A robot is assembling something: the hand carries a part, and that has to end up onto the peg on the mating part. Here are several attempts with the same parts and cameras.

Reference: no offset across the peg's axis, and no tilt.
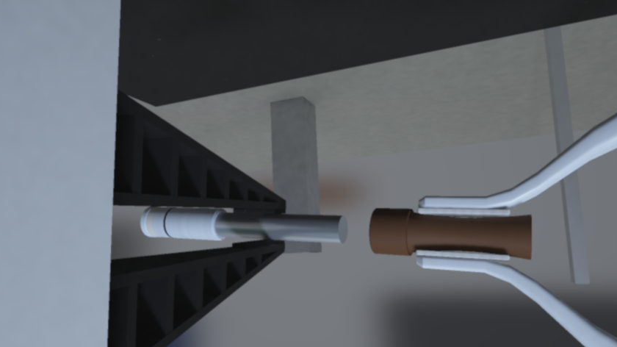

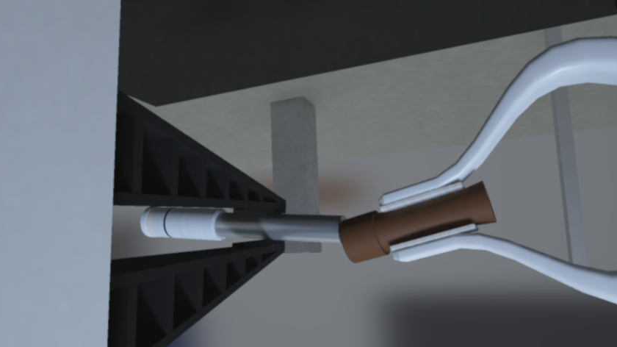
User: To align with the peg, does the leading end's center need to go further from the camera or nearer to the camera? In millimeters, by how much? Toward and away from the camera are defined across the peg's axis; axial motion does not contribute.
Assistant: 0 mm

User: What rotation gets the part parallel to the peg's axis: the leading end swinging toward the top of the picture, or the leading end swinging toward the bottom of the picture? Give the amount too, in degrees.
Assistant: 18° up

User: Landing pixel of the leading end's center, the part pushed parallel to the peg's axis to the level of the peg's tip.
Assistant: [342, 241]

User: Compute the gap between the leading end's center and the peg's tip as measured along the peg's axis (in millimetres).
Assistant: 2

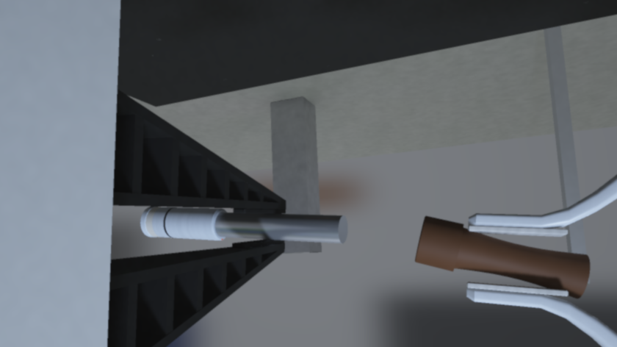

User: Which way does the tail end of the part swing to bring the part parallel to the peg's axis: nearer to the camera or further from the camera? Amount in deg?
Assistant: 9° nearer

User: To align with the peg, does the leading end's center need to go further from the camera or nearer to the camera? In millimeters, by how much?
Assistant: 0 mm

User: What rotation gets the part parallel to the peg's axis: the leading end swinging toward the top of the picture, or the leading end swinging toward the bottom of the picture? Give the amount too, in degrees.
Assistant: 11° down

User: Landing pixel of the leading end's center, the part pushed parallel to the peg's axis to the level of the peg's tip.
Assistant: [342, 235]

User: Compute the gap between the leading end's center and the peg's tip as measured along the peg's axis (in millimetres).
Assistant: 24

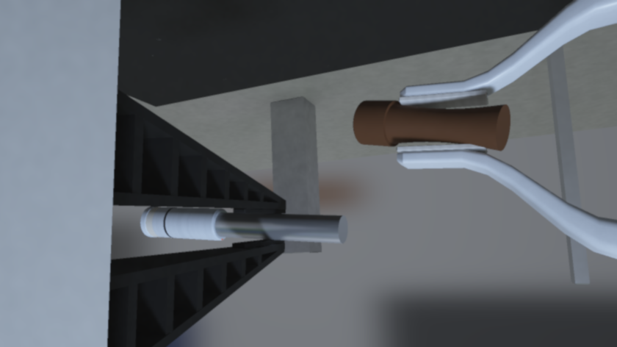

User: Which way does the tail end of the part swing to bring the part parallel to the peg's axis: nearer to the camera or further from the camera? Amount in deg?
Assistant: 14° further

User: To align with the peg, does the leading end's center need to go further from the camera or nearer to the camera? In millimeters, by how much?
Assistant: 7 mm nearer

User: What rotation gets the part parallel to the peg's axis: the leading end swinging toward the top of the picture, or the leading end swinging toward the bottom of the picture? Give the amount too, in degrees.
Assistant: 7° down

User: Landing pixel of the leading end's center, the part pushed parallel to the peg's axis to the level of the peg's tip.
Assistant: [349, 123]

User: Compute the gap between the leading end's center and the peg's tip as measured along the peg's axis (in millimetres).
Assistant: 5
